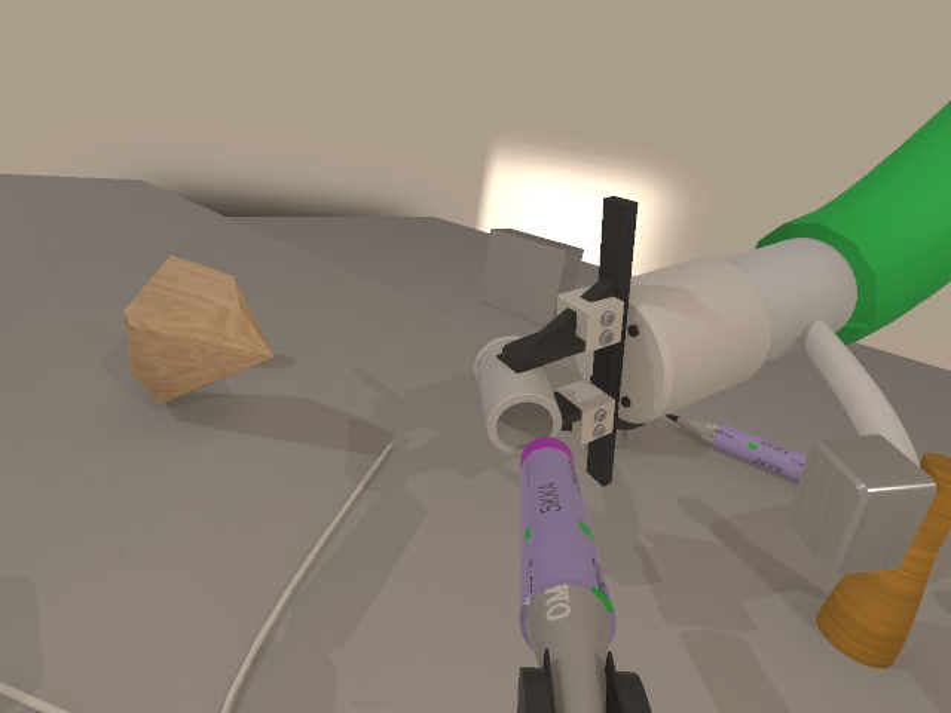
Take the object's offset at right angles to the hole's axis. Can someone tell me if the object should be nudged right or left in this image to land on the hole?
It should be nudged left.

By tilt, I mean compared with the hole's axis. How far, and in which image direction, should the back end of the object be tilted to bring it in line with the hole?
3.7° to the right

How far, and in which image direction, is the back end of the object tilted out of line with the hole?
3.7° to the left

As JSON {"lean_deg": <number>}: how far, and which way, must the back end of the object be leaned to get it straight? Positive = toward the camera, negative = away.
{"lean_deg": -20.0}

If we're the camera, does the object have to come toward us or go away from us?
toward us
